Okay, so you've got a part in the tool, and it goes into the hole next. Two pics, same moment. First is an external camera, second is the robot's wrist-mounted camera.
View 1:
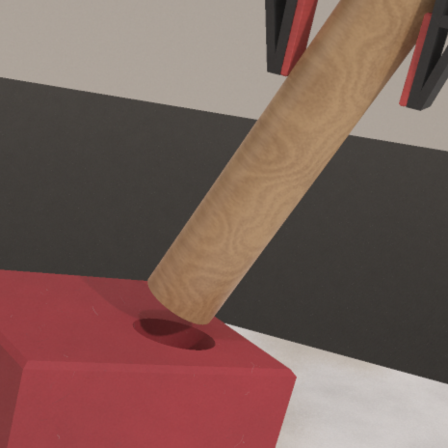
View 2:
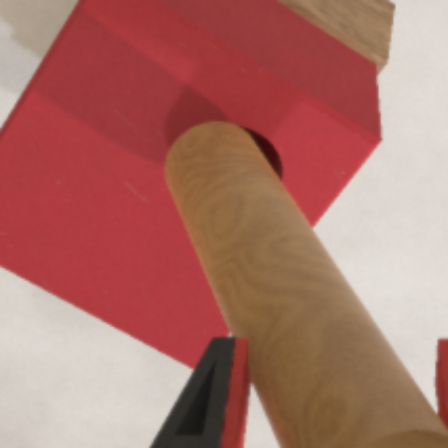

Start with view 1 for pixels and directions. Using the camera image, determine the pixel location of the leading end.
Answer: (179, 299)
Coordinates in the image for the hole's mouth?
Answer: (174, 333)
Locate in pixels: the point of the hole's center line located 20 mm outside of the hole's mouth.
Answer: (189, 271)
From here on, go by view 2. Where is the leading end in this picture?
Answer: (212, 165)
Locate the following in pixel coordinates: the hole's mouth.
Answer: (231, 171)
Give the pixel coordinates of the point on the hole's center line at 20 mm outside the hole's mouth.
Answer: (221, 211)
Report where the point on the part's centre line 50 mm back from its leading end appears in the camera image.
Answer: (271, 273)
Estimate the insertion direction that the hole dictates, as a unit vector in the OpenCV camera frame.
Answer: [0.01, -0.37, 0.93]
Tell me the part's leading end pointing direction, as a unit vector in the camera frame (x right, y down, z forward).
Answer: [-0.36, -0.34, 0.87]
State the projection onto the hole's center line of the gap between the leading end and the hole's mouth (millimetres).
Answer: 8.9 mm
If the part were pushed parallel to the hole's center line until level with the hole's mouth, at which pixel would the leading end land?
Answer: (217, 149)
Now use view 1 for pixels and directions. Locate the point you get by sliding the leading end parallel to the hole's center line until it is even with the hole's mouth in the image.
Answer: (172, 326)
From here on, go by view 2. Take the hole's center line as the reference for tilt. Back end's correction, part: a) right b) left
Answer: b
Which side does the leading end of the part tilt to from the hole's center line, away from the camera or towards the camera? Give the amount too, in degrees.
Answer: away, 7°
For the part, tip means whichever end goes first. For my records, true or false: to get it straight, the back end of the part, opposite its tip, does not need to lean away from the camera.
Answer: False
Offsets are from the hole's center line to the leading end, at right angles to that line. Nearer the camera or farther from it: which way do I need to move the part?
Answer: Farther from it.
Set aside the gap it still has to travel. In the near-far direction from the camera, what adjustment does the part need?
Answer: Move it farther from the camera.
